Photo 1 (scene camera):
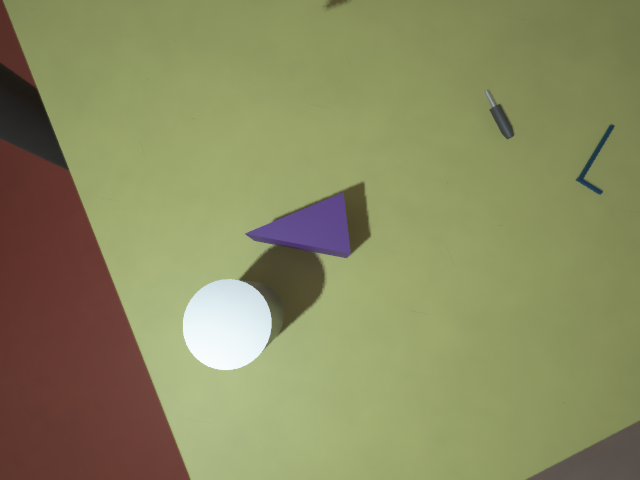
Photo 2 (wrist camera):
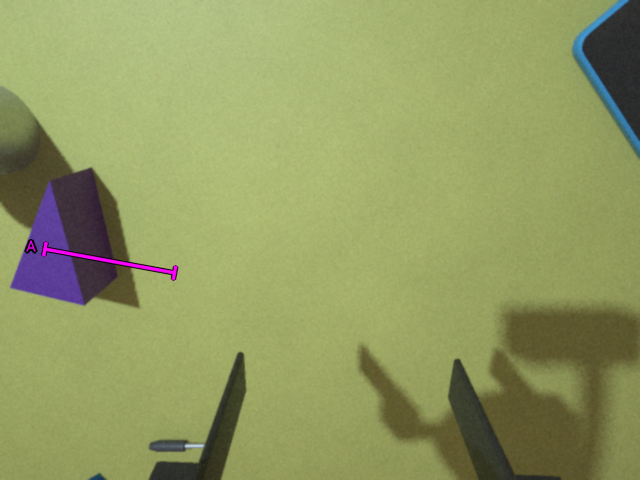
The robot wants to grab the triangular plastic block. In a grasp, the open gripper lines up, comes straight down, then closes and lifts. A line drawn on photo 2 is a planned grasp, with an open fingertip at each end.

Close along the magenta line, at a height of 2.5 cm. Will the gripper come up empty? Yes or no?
Yes
